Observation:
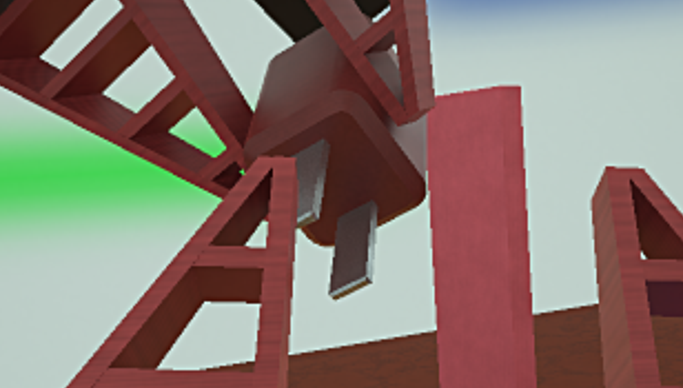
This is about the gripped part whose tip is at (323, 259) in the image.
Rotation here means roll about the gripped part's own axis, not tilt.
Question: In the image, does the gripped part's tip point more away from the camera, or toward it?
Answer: Toward
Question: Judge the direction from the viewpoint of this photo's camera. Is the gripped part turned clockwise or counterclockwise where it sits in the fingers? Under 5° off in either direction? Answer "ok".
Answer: Clockwise
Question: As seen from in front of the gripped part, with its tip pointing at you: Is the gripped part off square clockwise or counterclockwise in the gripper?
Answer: Clockwise
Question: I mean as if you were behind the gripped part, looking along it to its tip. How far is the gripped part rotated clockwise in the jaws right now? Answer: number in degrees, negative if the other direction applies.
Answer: -9.5
